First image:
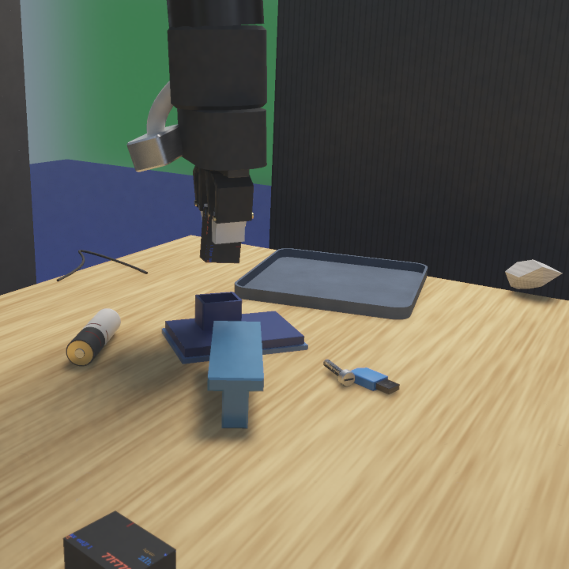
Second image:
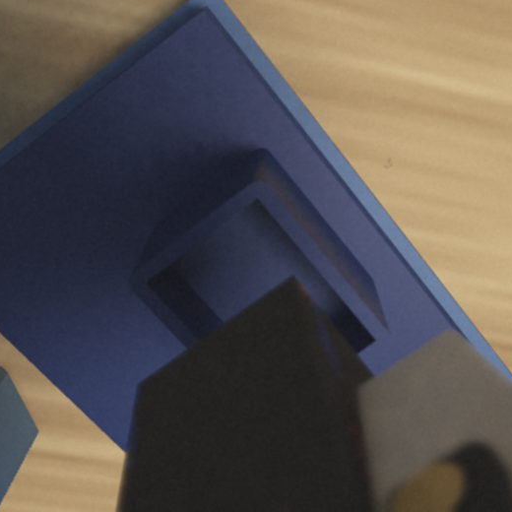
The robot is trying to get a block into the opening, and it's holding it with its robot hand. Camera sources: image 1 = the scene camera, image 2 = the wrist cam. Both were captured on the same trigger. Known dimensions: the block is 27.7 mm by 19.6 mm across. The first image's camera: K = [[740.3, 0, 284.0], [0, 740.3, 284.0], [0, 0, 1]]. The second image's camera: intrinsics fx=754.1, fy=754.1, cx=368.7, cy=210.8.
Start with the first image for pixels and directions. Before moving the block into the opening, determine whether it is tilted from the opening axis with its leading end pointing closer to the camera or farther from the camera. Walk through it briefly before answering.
If it were straight, the block would be seen about 75° from end-on
It's seen about 79° from end-on
Its back end leans 79 - 75 = 4° farther from the camera, so its leading end points closer to the camera
Answer: Closer

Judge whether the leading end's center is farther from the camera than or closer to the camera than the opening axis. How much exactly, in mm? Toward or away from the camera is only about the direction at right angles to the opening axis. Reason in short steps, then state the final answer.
The first image: leading end at (219, 260), opening at (218, 297)
The second image: leading end at (293, 416), opening at (264, 312)
Let g be the gap along the axis, d the offset away from the first image's camera, and s the offset to the right in the first image
s ≈ 0.3 mm
In the first image it looks 29.6 mm out along the axis: 0.95 g + 0.31 d = 29.6
In the second image it looks 3.7 mm across the axis (right is positive): 0.92 d + 0.4 s = 3.7
Solving: g = 29.9 mm, d = 3.9 mm
Answer: Farther, 3.9 mm

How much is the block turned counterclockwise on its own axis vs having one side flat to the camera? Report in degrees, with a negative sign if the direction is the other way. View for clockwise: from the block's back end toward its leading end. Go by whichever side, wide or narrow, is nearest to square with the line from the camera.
16

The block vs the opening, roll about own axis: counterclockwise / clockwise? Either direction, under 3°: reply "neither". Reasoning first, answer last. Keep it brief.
Across its leading end, its midline runs from (202, 260) to (236, 260)
Matched to the opening, that would run from (202, 260) to (235, 260)
So it's rolled about 2° clockwise
Answer: neither

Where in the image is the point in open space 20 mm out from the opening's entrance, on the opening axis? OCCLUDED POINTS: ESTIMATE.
(218, 273)

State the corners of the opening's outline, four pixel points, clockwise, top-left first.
(197, 295), (231, 292), (239, 300), (204, 302)

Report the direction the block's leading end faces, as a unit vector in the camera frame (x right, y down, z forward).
[-0.10, 0.97, 0.22]

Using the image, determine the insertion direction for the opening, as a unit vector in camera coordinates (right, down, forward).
[-0.04, 0.96, 0.29]

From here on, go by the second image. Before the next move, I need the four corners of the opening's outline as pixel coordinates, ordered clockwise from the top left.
(145, 282), (257, 198), (376, 340), (270, 416)

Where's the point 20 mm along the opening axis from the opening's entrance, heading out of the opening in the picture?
(261, 381)

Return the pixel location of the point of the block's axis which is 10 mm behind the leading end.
(304, 476)

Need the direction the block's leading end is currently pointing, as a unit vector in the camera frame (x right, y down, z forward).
[-0.19, -0.32, 0.93]

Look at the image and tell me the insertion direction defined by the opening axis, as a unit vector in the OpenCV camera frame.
[-0.11, -0.29, 0.95]

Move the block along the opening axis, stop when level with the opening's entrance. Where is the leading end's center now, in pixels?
(289, 305)

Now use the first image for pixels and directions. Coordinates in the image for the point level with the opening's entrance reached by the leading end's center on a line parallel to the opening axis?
(218, 296)

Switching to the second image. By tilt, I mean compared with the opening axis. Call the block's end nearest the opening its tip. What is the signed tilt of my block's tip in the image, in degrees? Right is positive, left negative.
-5°

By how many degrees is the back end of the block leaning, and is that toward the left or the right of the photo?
5°, toward the right.

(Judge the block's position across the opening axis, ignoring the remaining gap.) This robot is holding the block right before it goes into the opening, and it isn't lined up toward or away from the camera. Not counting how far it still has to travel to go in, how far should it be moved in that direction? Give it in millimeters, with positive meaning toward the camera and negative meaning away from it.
-1.1 mm

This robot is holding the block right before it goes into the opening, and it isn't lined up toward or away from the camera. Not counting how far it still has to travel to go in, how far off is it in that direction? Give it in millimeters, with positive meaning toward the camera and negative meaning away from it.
+1.1 mm

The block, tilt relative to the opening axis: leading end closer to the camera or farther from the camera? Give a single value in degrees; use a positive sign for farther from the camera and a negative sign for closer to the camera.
-2

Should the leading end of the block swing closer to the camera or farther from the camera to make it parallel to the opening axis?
Farther
